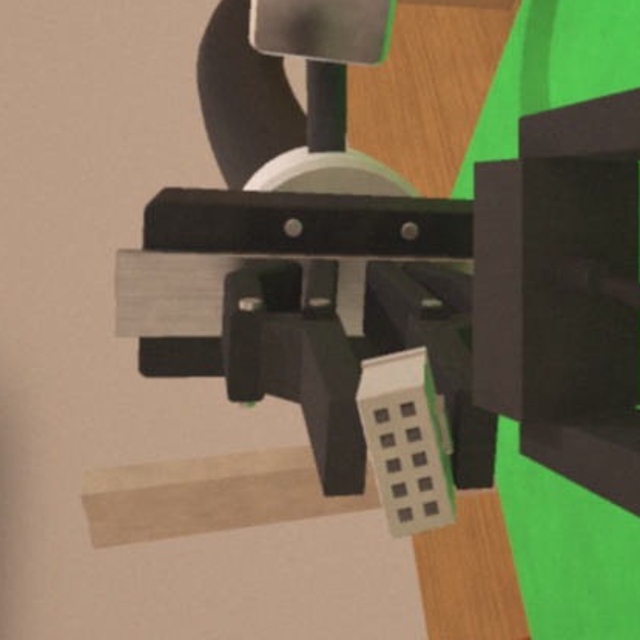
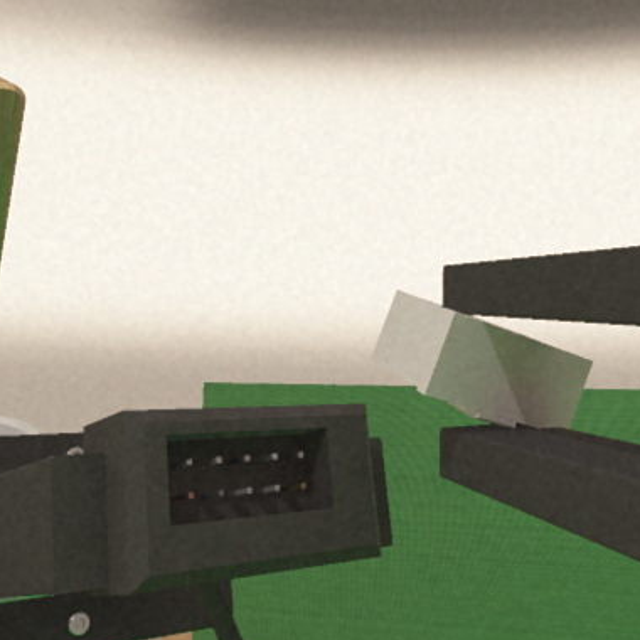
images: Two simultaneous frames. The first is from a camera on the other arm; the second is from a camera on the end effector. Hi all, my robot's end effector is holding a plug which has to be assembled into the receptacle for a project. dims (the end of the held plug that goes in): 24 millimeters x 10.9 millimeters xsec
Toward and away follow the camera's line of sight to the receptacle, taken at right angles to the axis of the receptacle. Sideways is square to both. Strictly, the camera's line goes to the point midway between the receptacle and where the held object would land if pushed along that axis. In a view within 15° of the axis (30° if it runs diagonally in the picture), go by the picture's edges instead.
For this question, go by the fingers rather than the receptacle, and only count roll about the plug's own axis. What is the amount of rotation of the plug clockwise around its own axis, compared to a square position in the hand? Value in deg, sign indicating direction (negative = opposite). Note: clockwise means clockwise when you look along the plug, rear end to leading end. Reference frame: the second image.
16

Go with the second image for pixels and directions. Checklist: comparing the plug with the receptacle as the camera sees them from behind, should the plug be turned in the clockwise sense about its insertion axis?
No

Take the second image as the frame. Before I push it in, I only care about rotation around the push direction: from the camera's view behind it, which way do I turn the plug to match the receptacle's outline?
Counterclockwise

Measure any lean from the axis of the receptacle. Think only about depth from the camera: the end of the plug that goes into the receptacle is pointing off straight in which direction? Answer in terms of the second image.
Away from the camera

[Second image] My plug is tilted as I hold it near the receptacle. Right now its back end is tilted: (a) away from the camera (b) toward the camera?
b

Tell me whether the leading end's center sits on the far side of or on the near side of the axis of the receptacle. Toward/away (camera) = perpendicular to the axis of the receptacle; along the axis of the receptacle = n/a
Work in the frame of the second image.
Far side

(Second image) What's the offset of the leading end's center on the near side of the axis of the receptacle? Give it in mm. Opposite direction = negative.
-33.3
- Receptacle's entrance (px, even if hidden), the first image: [515, 267]
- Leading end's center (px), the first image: [406, 462]
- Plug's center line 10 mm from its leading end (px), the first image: [408, 437]
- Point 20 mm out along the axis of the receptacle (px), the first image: [457, 261]
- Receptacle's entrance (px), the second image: [254, 473]
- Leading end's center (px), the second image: [447, 345]
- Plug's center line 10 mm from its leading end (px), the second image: [483, 362]
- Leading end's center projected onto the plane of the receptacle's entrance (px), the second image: [419, 354]
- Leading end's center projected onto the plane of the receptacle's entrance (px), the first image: [426, 473]
